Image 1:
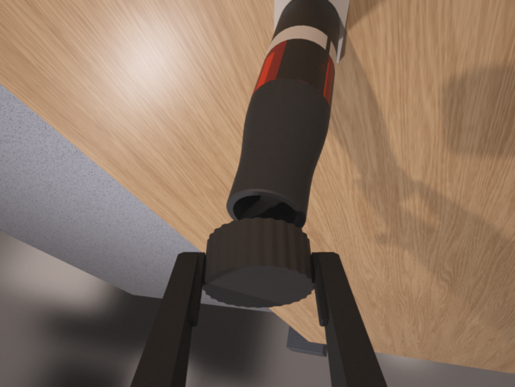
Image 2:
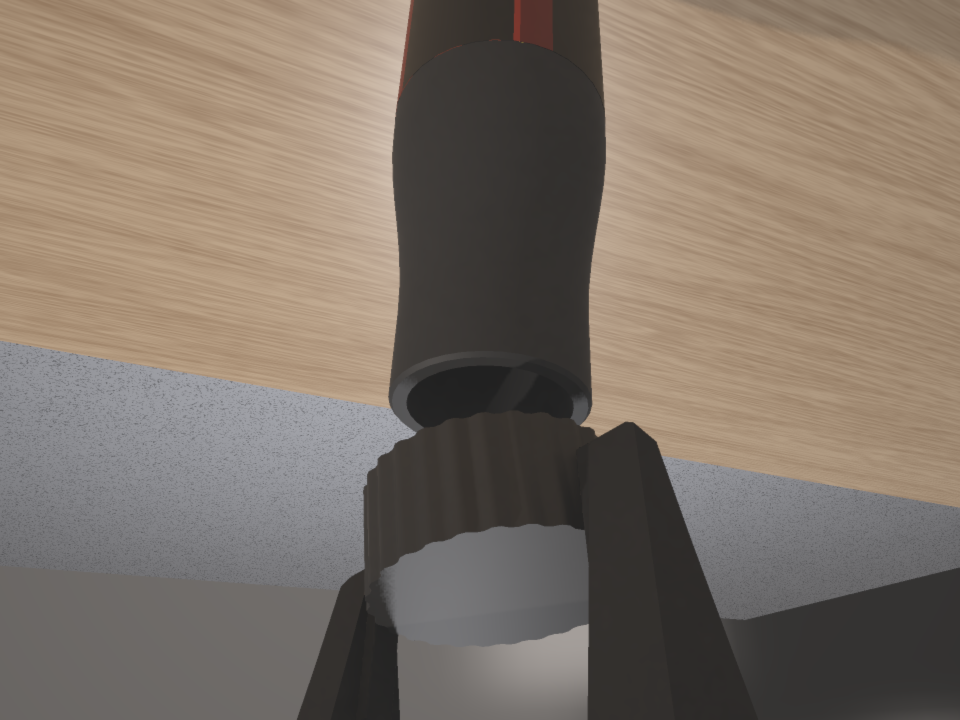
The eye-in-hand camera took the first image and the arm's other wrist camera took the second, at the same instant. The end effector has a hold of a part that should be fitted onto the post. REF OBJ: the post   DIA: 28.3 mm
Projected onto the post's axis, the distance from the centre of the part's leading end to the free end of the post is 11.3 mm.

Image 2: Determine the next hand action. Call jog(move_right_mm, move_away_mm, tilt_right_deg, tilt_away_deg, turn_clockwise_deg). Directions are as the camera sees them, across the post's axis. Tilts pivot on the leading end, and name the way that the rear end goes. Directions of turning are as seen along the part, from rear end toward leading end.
jog(-0.6, -0.8, -8, 9, 0)
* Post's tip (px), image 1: [265, 215]
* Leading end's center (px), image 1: [258, 245]
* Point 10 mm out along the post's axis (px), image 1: [259, 240]
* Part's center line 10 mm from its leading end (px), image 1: [258, 274]
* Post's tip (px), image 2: [489, 408]
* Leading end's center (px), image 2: [491, 486]
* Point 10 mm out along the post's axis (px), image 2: [487, 475]
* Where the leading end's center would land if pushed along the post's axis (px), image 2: [494, 411]
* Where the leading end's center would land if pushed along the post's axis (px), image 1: [264, 217]
